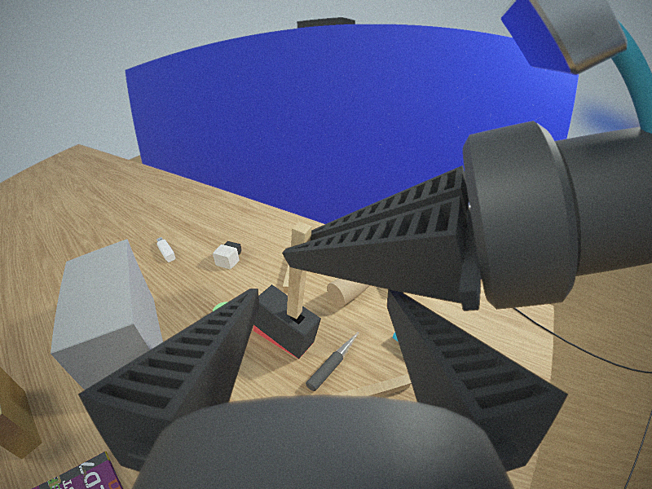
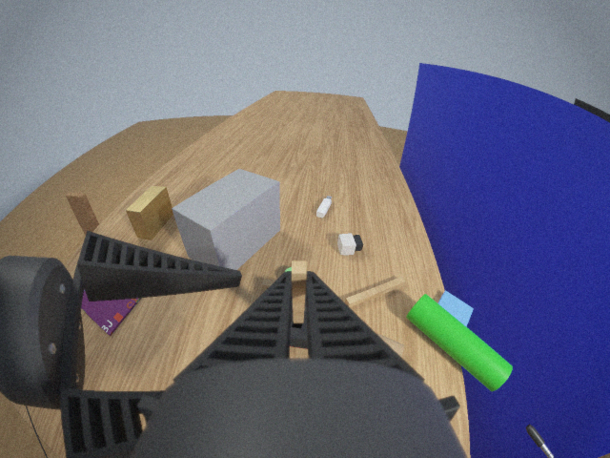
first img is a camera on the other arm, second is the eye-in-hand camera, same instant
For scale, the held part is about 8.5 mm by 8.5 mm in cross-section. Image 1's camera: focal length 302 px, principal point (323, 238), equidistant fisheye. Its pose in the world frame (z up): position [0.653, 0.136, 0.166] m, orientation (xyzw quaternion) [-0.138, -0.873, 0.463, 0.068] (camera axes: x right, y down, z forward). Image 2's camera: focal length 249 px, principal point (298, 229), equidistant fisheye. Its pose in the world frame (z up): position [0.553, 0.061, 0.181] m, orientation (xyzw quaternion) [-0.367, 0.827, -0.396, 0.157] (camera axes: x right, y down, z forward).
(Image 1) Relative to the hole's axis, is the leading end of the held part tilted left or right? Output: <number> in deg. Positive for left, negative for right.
-3
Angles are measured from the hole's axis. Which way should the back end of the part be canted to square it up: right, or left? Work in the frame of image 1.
It should be canted right.
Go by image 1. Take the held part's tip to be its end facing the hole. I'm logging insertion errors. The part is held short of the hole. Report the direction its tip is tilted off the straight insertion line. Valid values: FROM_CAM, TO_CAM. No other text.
TO_CAM
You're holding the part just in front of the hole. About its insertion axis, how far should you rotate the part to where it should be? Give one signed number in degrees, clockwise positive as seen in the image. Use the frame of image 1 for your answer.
+9°
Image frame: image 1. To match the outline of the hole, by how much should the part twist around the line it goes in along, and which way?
Clockwise, 9°.
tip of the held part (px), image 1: (294, 312)
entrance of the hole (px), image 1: (297, 317)
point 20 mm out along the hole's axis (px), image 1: (300, 302)
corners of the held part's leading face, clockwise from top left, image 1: (292, 306), (302, 311), (296, 319), (286, 314)
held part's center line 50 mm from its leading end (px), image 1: (298, 266)
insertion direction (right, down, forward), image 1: [-0.17, 0.74, 0.65]
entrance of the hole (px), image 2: (297, 323)
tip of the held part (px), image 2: (298, 318)
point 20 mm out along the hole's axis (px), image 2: (297, 316)
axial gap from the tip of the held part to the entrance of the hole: 2.7 mm
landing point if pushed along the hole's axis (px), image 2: (298, 319)
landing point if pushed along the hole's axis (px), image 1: (294, 314)
